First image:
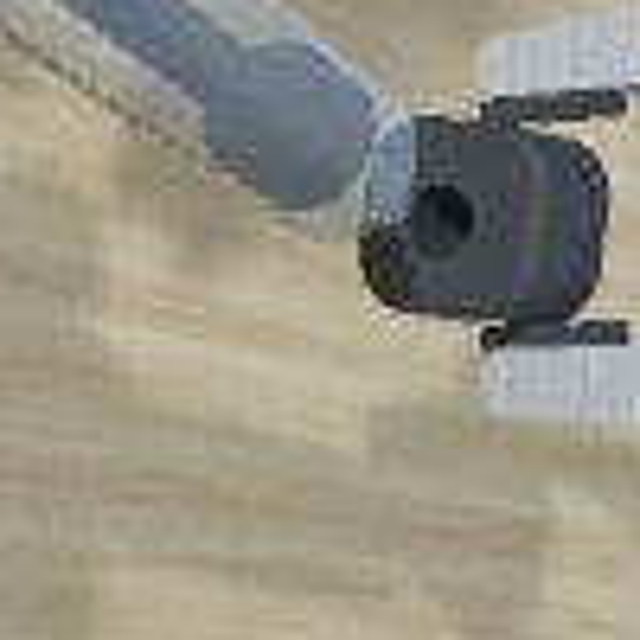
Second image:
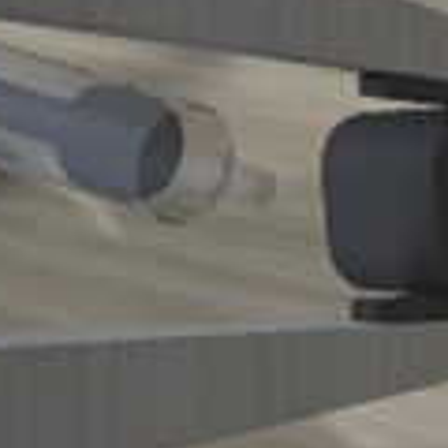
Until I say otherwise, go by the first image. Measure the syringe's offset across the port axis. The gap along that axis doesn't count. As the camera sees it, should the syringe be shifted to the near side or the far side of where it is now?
the far side
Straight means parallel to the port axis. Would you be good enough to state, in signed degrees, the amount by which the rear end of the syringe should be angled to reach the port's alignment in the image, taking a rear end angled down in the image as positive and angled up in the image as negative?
+13°
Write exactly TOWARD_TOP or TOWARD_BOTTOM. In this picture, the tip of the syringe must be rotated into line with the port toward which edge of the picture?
TOWARD_TOP
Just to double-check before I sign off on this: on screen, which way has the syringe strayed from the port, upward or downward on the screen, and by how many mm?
Upward, 1.2 mm
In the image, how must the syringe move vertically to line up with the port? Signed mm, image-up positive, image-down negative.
-1.2 mm
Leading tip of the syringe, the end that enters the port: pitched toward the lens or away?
Away
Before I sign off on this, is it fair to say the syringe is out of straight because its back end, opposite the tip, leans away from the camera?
No
